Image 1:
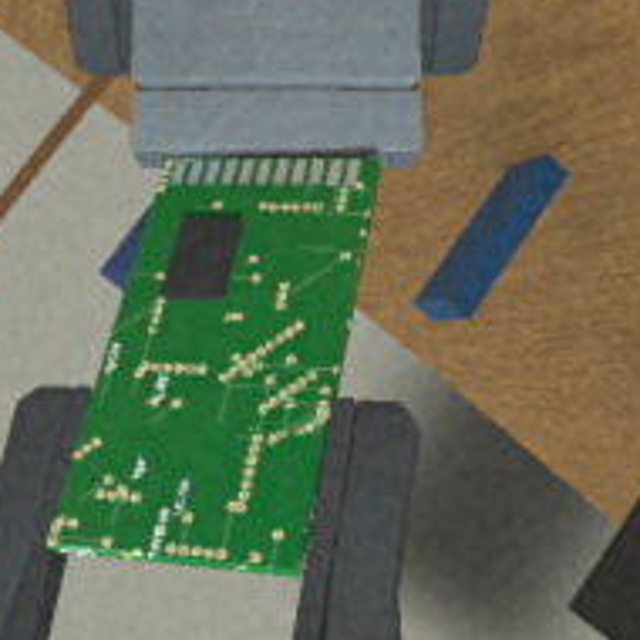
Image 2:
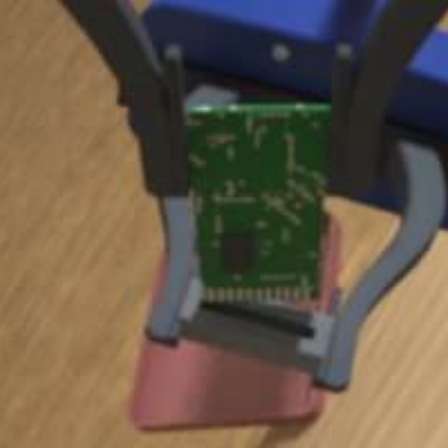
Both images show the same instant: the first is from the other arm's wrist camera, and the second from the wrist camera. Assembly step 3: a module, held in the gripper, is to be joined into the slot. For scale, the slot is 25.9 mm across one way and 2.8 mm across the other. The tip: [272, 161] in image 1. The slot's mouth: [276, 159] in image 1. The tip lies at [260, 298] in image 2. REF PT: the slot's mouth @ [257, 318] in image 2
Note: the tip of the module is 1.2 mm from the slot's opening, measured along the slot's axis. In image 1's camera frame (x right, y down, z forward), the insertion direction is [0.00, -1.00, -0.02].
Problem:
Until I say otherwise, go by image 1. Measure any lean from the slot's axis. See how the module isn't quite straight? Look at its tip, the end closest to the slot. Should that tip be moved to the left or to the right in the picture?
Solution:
Left
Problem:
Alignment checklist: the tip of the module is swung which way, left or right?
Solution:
right
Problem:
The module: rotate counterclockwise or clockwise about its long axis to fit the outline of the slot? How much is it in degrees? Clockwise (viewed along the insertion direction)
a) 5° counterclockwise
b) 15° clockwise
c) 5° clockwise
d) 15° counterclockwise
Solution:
b
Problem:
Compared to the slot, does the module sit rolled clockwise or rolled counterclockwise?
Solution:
Counterclockwise
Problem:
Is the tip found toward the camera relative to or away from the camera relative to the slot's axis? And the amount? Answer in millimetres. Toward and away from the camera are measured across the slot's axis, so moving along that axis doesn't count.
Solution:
Toward, 4.0 mm
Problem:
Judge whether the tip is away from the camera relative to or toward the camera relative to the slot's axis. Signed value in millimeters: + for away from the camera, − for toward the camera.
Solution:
-4.0
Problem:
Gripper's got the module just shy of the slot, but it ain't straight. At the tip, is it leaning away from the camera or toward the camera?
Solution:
Away
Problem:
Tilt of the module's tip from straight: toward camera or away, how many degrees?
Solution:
Away, 27°
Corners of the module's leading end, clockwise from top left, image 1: [167, 157], [380, 157], [382, 167], [171, 166]
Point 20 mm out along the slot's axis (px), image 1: [276, 331]
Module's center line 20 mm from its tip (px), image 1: [234, 306]
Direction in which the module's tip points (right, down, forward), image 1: [0.19, -0.88, 0.44]
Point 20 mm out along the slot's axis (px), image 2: [262, 294]
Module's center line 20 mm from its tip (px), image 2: [259, 229]
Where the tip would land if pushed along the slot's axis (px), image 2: [260, 300]
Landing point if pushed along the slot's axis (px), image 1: [272, 151]
